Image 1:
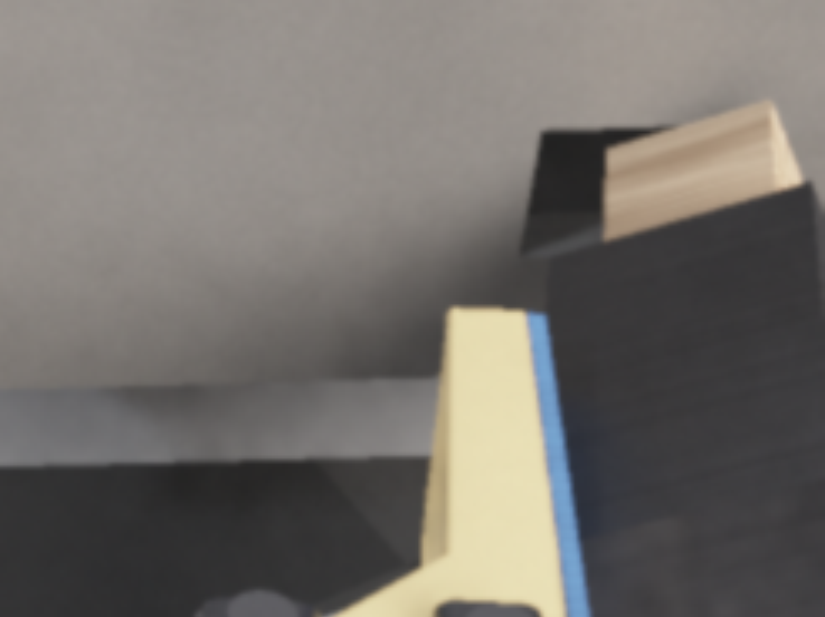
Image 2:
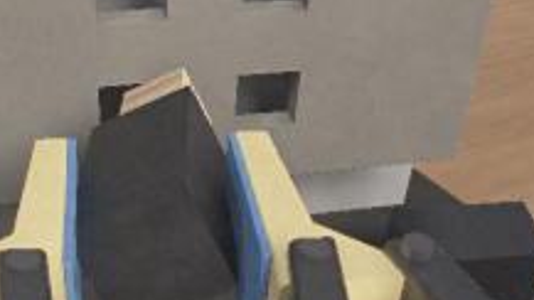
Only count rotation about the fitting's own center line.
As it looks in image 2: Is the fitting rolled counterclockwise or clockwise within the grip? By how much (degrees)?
counterclockwise, 26°
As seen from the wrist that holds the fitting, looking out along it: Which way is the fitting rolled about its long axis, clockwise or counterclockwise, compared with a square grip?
counterclockwise
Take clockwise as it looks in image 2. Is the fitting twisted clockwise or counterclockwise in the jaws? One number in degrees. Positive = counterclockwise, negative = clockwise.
26
